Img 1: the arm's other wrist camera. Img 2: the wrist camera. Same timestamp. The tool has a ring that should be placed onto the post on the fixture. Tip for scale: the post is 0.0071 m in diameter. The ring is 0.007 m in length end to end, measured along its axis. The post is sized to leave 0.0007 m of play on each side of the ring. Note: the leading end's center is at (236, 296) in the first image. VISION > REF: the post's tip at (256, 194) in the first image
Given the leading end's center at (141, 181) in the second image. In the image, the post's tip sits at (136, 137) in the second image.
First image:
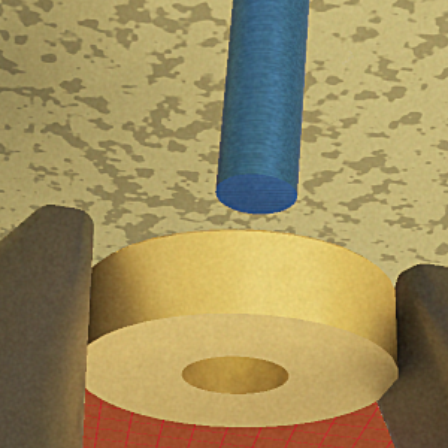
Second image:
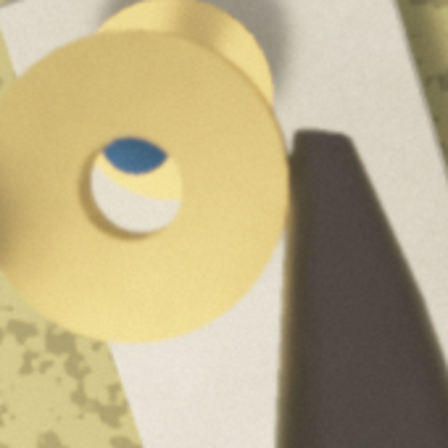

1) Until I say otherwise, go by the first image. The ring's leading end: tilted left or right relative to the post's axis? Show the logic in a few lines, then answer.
Leading end at (236, 296)
10 mm back along its center line: (234, 413)
If it were straight, that would be at (226, 411)
The difference has a component of 7.8 px right
At about 12.81 px/mm, that's 7.8 / 12.81 = 0.6 mm
Its rear end leans asin(0.6 / 10) = 3° that way, so its leading end points left
Final answer: Left
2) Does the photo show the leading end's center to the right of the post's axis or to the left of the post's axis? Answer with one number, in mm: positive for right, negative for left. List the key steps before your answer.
Leading end at (236, 296), post at (256, 194)
Gap along the axis ≈ 11.2 mm
Pushed straight on, it lands at (245, 177)
Its miss has a component of 11.9 px left
Scale that way ≈ 11.77 px/mm
Offset = 11.9 / 11.77 = 1.0 mm
Final answer: -1.0
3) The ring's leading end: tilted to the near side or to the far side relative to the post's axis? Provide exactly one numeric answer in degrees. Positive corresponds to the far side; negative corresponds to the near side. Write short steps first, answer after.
If it were straight, the ring would be seen about 65° from end-on
It's seen about 66° from end-on
Its rear end leans 66 - 65 = 1° to the far side, so its leading end points to the near side
Final answer: -1
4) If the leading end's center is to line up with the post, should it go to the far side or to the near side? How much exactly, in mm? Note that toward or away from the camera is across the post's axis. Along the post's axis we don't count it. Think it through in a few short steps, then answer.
Leading end at (236, 296), post at (256, 194)
Gap along the axis ≈ 11.2 mm
Pushed straight on, it lands at (245, 177)
Its miss has a component of 16.8 px to the near side
Scale that way ≈ 5.8 px/mm
Offset = 16.8 / 5.8 = 2.9 mm
Final answer: Far side, 2.9 mm
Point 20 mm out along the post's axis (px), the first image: (239, 411)
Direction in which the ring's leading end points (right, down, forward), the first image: [0.05, -0.91, 0.41]
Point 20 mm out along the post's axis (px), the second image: (116, 159)
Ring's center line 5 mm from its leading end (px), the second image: (132, 186)
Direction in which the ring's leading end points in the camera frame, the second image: [0.15, -0.16, 0.98]
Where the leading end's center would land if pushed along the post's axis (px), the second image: (150, 167)
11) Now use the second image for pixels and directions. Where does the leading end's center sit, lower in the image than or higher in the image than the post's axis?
Lower
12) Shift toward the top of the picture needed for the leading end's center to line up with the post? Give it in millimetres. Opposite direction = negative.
2.8
